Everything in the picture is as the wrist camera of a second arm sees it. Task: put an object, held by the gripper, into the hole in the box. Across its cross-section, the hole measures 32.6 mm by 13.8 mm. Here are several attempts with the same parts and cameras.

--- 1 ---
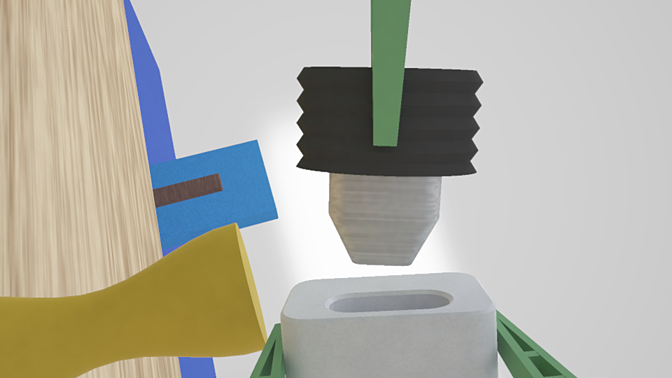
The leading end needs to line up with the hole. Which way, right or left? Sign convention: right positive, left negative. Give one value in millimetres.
1.2
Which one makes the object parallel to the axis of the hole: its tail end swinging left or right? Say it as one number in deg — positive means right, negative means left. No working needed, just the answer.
-5.6
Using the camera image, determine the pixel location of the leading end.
(381, 262)
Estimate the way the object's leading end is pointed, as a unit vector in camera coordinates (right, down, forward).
[-0.02, 0.98, 0.19]

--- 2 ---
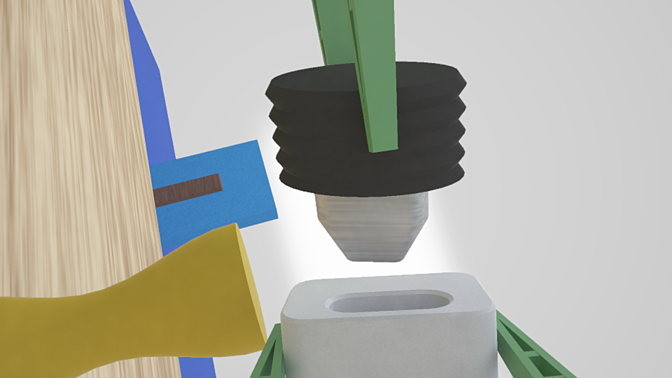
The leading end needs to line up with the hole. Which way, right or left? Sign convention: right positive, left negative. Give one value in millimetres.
2.9
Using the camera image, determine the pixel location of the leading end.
(375, 256)
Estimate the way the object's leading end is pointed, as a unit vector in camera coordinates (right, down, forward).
[0.09, 0.87, 0.48]

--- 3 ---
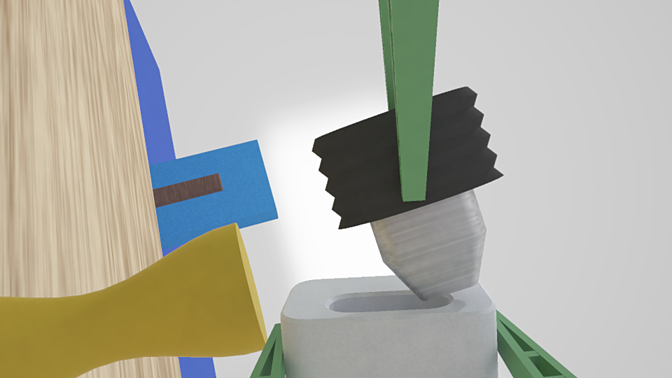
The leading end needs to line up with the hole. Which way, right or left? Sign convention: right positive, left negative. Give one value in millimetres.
-16.2
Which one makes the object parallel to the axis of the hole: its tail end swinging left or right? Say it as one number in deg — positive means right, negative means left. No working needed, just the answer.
15.2
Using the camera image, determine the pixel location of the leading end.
(449, 290)
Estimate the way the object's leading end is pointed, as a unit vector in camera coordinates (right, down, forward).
[0.32, 0.95, 0.03]
